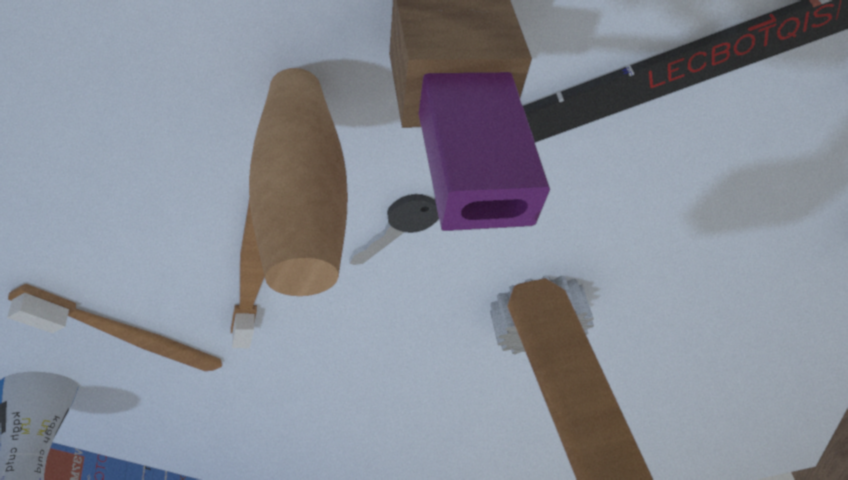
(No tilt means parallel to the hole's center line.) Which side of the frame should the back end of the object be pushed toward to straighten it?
Left
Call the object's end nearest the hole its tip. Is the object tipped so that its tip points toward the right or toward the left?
Its tip points toward the left.
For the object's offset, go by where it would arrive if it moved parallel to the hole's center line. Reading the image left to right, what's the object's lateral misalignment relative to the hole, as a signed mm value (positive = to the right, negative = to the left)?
+3.5 mm
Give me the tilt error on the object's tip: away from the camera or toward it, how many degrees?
Toward the camera, 2.5°
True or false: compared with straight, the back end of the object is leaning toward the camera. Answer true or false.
false
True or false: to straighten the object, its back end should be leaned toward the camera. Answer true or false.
true
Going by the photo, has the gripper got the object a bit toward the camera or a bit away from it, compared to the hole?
A bit away from the camera, 3.3 mm.
